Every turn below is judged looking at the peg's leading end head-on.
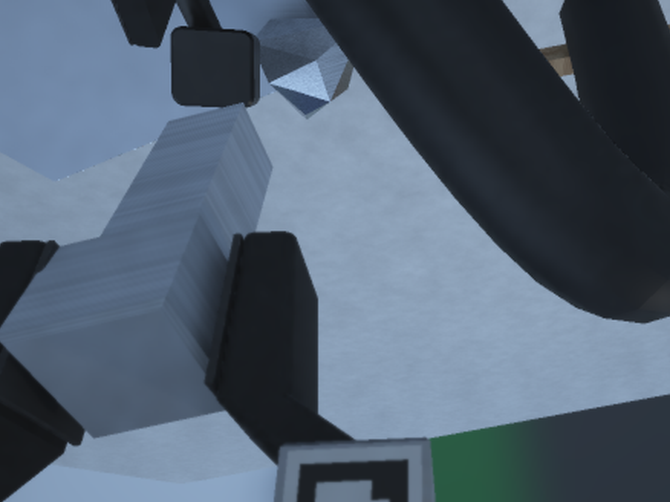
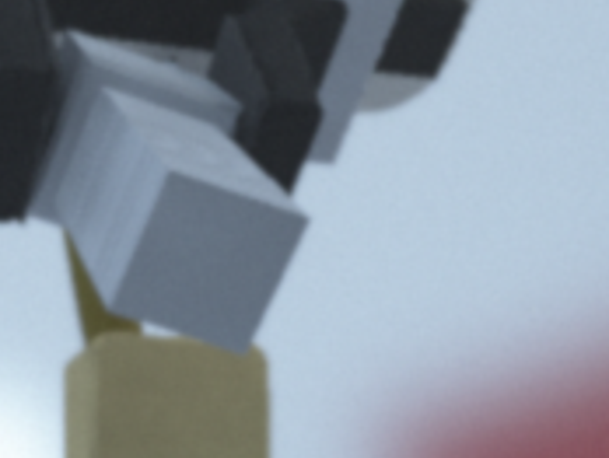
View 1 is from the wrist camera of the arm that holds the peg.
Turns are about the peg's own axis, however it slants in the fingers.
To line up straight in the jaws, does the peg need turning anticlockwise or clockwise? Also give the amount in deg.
anticlockwise, 12 degrees
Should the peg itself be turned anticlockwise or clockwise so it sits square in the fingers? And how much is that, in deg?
anticlockwise, 12 degrees
